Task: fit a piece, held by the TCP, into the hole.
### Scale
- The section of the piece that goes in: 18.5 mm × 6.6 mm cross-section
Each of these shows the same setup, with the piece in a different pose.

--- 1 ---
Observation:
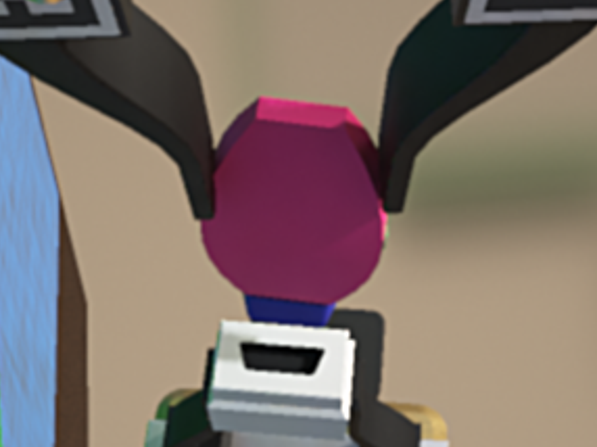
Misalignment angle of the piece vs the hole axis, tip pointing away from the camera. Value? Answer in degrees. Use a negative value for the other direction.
-3
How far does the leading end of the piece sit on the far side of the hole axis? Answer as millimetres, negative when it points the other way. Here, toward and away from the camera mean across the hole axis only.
1.4
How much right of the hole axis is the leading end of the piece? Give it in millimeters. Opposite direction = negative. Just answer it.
1.7
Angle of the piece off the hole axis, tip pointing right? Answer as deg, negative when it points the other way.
-3
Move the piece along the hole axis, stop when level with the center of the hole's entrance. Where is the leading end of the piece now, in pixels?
(288, 352)
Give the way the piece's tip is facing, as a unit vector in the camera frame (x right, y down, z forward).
[-0.05, 0.43, 0.90]

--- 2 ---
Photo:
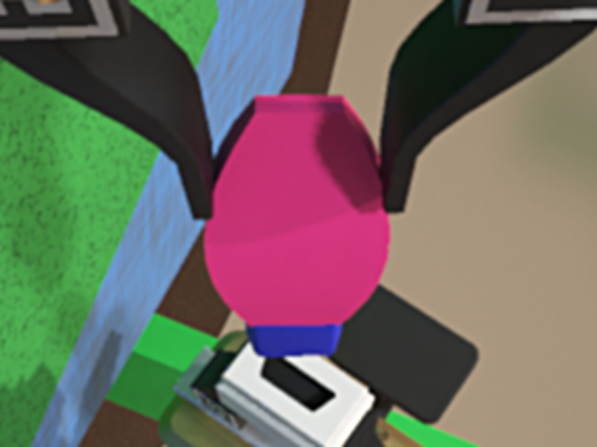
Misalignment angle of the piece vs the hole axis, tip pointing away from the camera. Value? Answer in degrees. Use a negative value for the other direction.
-20
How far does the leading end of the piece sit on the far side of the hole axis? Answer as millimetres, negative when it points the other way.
0.1
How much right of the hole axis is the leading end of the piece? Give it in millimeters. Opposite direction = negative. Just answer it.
0.0
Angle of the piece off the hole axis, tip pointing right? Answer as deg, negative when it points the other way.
-1
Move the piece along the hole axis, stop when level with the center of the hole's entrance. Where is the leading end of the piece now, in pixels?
(294, 382)
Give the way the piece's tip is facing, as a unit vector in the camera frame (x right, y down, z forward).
[-0.02, 0.58, 0.81]

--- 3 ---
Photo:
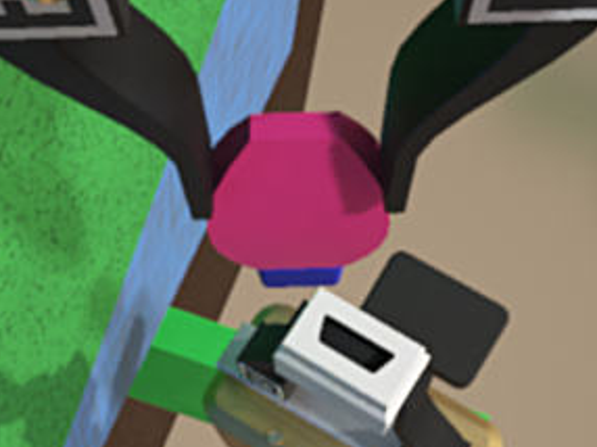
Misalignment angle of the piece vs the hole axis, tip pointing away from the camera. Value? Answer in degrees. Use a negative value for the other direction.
0
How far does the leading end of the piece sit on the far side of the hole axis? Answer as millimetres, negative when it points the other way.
6.5
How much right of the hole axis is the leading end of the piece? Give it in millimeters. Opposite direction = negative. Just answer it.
-12.0
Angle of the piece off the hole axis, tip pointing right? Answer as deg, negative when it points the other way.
0
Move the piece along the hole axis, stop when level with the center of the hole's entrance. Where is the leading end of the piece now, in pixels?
(301, 315)
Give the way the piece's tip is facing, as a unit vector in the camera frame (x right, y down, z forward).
[0.01, 0.24, 0.97]

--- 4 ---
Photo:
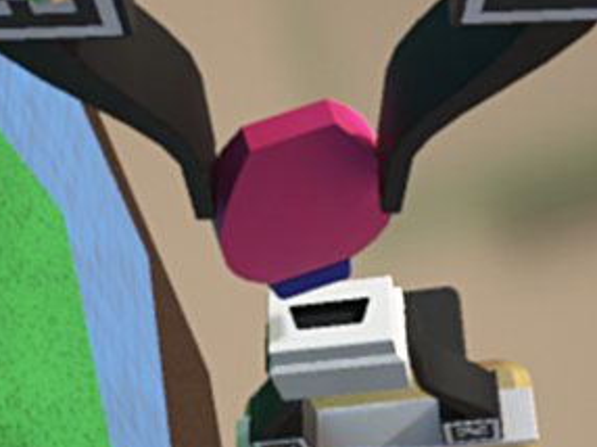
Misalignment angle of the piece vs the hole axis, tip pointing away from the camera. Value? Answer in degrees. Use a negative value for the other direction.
11
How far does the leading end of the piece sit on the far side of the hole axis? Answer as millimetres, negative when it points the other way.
-3.8
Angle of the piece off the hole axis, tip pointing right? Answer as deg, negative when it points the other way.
-5
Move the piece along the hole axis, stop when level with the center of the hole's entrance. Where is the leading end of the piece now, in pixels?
(330, 329)
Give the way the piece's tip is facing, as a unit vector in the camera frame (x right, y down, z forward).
[0.07, 0.26, 0.96]

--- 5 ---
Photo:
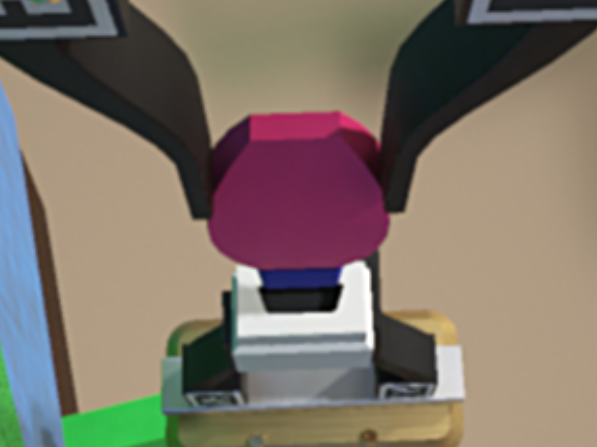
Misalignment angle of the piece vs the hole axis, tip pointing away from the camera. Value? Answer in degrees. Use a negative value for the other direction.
0
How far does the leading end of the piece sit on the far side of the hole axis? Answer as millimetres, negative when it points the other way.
0.0
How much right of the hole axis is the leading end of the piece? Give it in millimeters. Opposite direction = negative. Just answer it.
0.0
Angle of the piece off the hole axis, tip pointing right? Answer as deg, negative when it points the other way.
0
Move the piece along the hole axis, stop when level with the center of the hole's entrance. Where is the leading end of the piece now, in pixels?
(301, 298)
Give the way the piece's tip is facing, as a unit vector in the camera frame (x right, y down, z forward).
[0.01, 0.24, 0.97]

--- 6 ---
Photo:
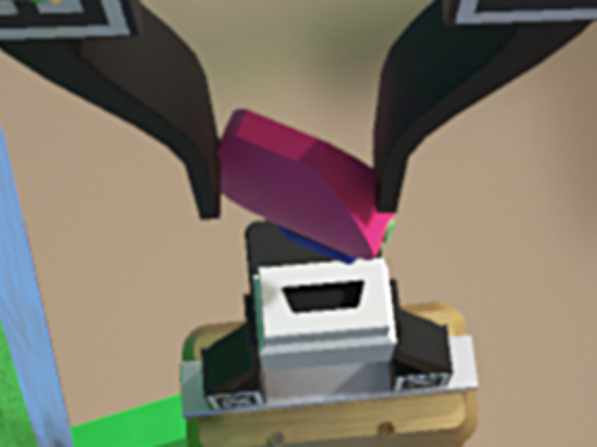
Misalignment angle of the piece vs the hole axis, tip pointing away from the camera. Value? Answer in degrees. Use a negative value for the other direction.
10
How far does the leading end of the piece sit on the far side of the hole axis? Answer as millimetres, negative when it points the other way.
4.5
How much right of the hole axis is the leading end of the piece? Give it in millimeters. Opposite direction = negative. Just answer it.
-0.5
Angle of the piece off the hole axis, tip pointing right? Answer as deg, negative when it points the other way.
7
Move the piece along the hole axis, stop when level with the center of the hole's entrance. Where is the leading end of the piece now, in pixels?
(322, 277)
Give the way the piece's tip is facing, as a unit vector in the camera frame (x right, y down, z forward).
[0.13, 0.08, 0.99]

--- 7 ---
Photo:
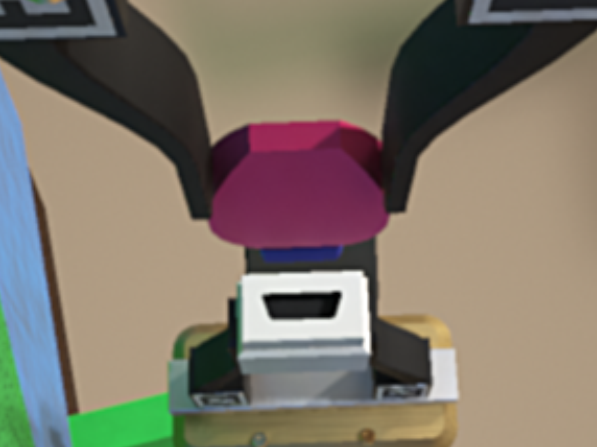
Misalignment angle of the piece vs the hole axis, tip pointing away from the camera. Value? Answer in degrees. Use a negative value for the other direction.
7
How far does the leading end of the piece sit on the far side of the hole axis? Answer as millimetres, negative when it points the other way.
2.9
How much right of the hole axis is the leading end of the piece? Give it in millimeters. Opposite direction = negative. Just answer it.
0.0
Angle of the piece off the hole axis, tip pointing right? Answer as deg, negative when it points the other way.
0
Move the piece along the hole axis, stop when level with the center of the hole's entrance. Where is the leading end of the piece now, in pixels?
(302, 294)
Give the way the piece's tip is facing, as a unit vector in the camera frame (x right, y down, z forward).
[0.01, 0.12, 0.99]
